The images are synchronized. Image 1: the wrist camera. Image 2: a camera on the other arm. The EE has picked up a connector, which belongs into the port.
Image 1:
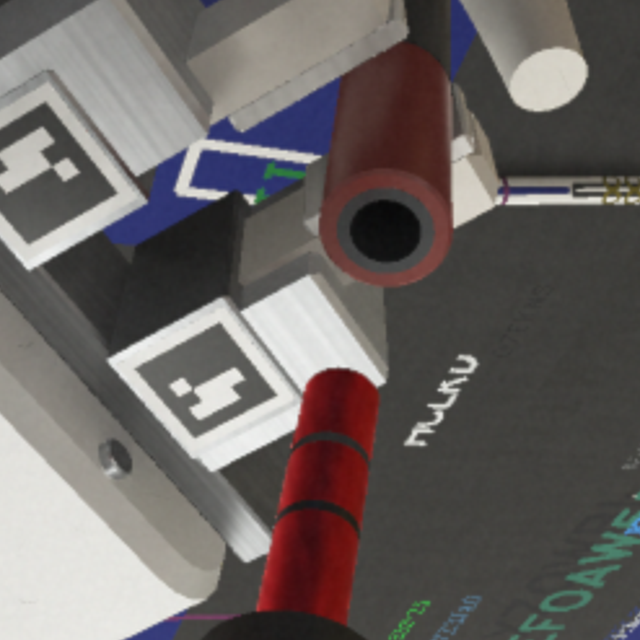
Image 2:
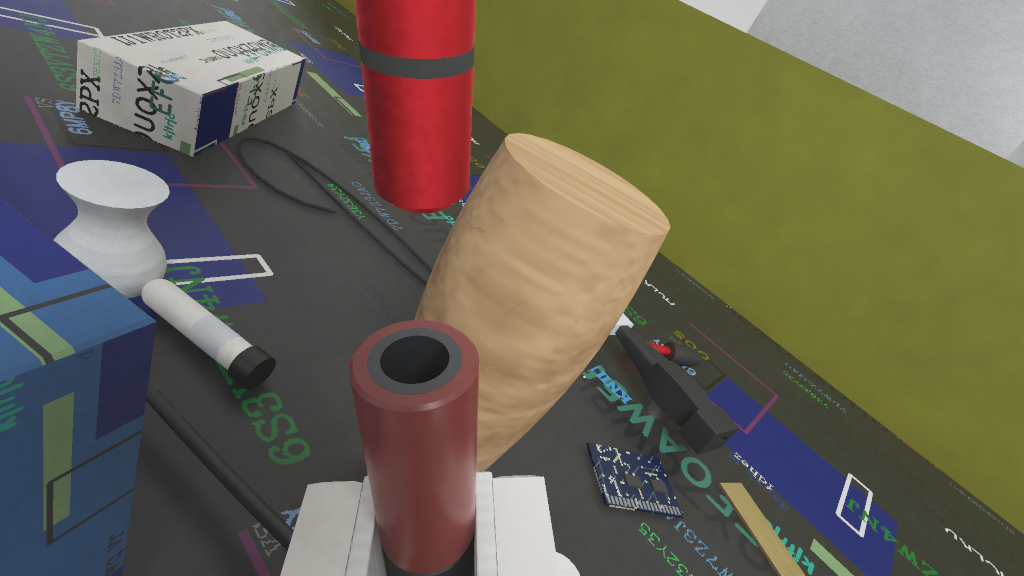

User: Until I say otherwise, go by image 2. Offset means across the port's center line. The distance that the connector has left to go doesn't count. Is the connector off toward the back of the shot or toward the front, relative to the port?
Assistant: Toward the front
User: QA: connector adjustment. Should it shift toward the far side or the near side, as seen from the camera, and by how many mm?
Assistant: Far side, 5 mm
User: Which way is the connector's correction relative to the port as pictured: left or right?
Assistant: Left
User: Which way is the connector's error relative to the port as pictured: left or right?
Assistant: Right
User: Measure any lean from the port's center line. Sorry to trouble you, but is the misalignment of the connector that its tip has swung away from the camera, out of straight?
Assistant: Yes
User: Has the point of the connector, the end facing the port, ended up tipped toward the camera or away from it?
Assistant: Away from it
